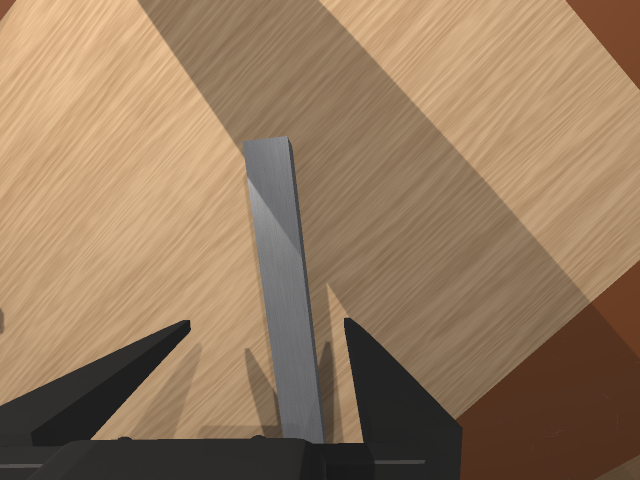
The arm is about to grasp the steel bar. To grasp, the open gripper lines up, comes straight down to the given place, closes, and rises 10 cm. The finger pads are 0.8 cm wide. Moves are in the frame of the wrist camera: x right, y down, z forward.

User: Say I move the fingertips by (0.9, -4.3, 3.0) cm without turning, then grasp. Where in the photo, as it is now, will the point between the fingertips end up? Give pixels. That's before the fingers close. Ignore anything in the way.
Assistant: (288, 250)

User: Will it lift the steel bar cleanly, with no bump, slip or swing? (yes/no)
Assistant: no

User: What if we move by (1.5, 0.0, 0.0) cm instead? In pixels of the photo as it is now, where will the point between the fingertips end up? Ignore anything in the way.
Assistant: (291, 323)

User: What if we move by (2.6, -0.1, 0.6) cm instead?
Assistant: (309, 319)
